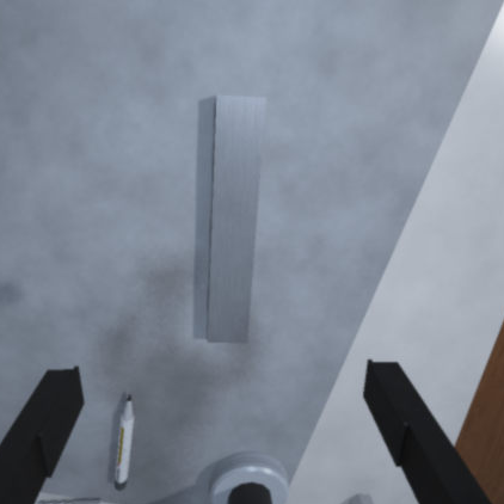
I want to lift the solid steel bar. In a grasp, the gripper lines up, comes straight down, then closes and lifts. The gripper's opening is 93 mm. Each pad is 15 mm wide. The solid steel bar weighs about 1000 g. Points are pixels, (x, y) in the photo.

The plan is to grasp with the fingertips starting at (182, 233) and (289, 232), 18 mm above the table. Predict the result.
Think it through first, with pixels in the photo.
Way in: clear.
Between the pads: nothing. They close 3 mm short of it.
Answer: The fingers miss it, and close on air.
